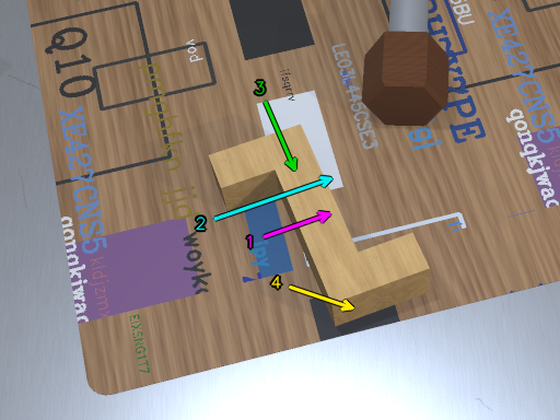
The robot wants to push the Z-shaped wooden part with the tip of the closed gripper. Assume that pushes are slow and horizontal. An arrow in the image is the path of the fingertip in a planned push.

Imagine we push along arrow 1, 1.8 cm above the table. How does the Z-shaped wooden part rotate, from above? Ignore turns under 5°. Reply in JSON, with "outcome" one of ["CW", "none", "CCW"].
{"outcome": "none"}
